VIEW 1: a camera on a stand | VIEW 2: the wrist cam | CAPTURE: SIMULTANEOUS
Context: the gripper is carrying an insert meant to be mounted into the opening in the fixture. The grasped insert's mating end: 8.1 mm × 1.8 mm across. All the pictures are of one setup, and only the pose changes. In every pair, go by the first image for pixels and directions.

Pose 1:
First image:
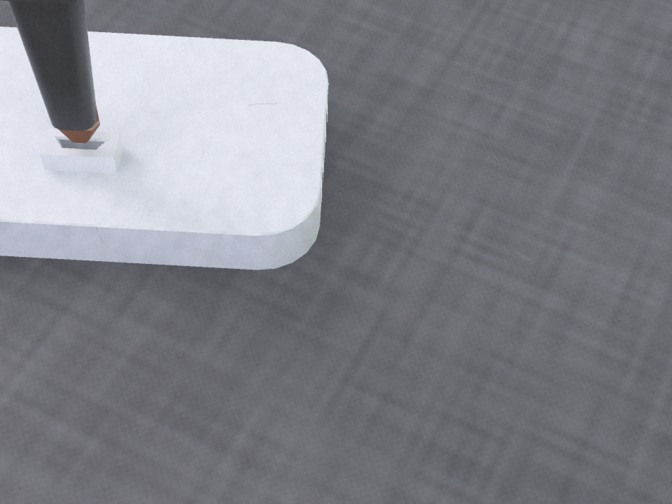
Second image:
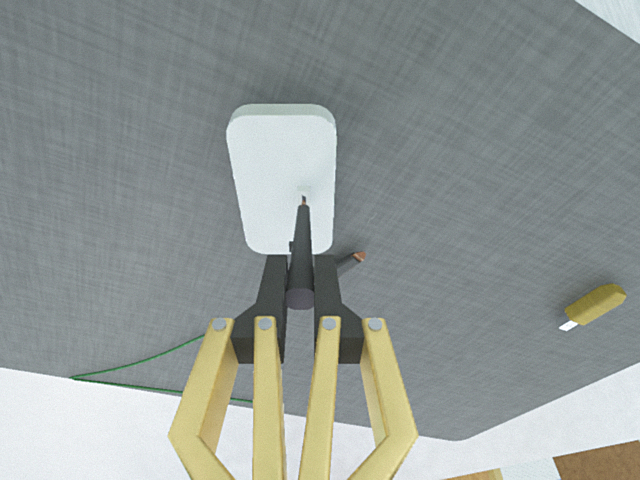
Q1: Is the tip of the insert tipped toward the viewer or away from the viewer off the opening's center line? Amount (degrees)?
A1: 0°
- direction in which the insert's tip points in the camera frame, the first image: [-0.03, 0.59, 0.80]

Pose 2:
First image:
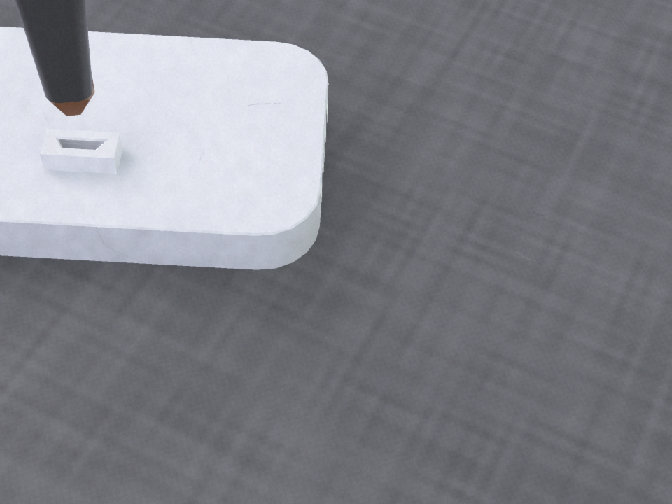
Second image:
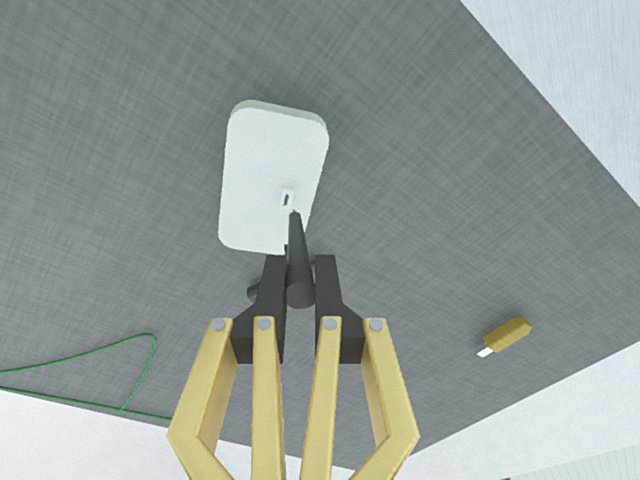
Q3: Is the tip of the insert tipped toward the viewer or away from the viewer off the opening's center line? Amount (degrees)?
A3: 2° away
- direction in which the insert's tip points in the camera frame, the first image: [-0.06, 0.58, 0.81]
